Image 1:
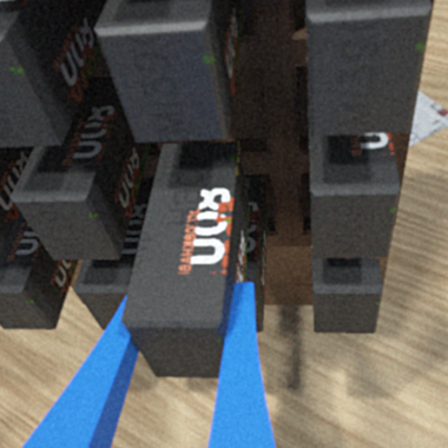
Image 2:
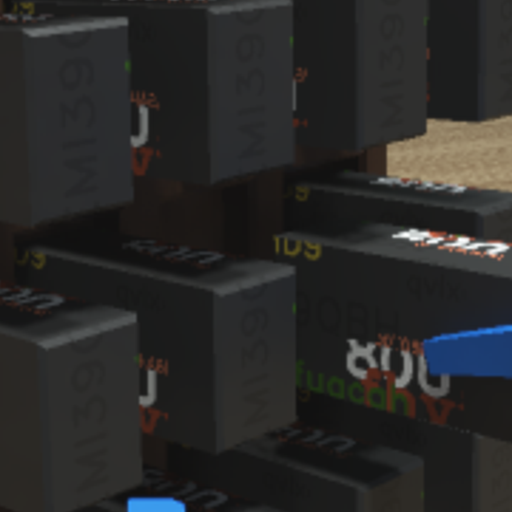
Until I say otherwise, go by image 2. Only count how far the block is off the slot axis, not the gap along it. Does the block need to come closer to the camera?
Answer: No.
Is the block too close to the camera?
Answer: Yes.
